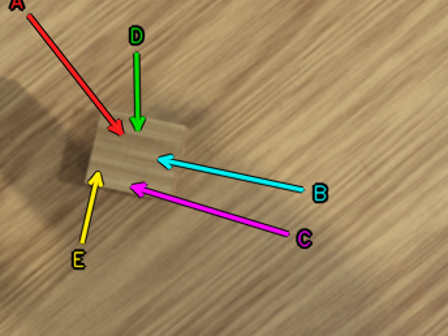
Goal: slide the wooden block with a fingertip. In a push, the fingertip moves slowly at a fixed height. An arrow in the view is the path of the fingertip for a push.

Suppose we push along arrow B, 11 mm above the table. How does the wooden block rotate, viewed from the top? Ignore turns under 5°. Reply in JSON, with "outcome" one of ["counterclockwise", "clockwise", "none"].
{"outcome": "none"}
